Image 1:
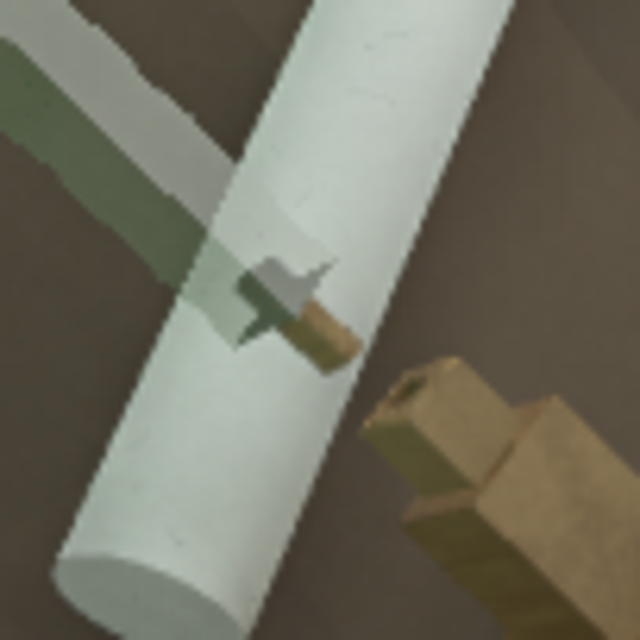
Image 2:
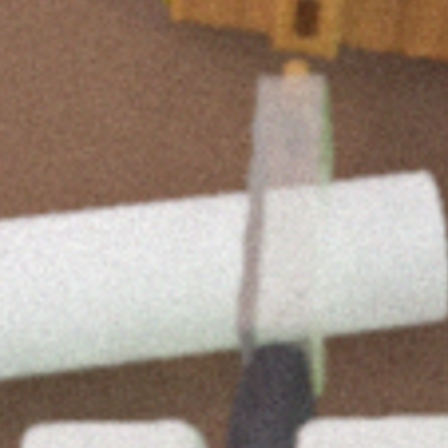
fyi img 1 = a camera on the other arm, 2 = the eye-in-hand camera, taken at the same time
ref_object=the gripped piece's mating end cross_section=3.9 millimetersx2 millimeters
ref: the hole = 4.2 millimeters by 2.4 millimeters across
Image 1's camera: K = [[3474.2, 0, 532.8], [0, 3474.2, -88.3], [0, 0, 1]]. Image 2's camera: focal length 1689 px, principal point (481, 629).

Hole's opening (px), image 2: (307, 18)
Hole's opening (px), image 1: (405, 392)
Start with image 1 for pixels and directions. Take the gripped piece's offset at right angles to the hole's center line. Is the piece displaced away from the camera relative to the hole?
Yes
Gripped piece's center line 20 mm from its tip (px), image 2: (288, 223)
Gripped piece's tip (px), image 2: (299, 80)
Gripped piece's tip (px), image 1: (344, 360)
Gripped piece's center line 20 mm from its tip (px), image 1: (132, 156)
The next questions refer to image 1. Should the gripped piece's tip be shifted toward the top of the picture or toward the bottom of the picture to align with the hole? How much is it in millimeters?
1.3 mm up
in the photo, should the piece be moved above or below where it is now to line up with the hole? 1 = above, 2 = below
1
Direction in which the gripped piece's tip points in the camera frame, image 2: [-0.03, -0.78, 0.63]
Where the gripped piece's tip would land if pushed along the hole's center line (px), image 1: (382, 398)
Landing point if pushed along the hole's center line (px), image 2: (301, 55)
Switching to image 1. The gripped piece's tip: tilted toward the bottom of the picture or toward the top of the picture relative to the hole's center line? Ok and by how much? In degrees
0 deg
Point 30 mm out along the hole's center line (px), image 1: (82, 78)
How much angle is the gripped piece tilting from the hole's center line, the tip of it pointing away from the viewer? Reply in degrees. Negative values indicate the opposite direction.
2
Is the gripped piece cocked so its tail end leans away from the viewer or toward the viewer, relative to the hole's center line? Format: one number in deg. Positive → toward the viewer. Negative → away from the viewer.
2
